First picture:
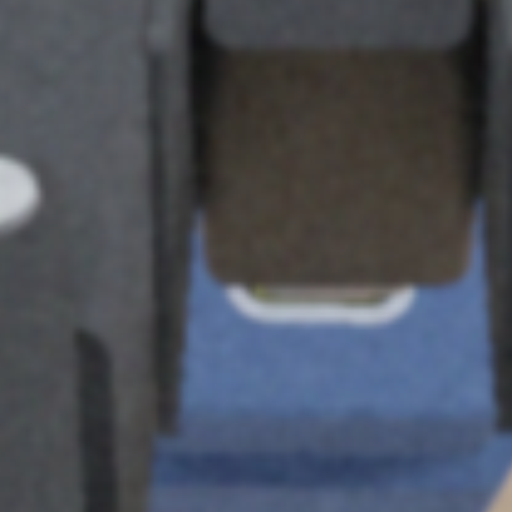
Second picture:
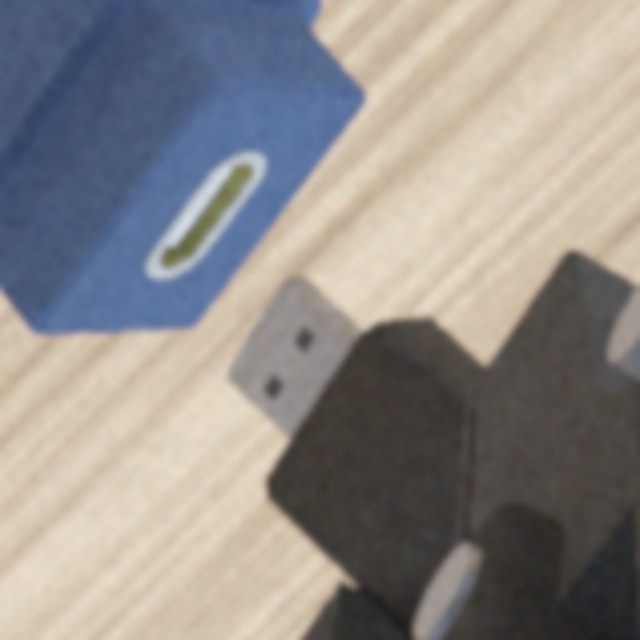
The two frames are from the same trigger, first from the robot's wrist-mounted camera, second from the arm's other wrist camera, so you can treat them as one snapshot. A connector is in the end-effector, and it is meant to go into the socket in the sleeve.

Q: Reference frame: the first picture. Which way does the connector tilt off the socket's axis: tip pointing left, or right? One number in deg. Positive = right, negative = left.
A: 6.5
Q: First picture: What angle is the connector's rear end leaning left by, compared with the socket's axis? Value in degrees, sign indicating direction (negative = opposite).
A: 6.5
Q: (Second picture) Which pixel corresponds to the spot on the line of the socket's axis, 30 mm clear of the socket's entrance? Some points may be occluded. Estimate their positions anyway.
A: (500, 576)
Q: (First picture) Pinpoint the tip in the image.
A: (338, 276)
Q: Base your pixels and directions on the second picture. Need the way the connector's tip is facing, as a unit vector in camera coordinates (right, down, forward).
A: [-0.71, -0.63, 0.30]
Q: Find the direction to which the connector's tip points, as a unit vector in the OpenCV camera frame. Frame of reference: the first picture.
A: [-0.03, 0.52, 0.85]
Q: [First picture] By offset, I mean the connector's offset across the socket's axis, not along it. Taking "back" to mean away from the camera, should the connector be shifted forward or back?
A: back
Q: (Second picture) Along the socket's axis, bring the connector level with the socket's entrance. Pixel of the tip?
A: (173, 215)
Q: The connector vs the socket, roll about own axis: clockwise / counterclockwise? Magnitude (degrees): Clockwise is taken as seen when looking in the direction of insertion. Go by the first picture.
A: clockwise, 0.6 deg
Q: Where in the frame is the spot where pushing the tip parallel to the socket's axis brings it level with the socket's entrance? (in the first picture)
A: (321, 330)
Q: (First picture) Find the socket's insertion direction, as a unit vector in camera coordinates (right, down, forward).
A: [-0.13, 0.46, 0.88]
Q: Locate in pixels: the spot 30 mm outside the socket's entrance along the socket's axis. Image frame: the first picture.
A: (380, 78)
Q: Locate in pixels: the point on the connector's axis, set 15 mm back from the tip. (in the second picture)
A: (437, 491)
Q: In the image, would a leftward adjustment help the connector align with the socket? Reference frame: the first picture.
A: Yes
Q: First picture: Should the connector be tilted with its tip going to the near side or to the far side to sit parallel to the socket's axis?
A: far side
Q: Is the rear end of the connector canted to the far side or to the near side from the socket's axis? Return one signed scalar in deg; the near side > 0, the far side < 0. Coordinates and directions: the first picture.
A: -2.1
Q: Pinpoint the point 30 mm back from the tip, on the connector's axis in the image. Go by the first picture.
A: (338, 17)
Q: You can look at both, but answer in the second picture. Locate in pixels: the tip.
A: (263, 326)
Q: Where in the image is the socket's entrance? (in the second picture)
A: (206, 216)
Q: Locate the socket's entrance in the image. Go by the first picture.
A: (320, 278)
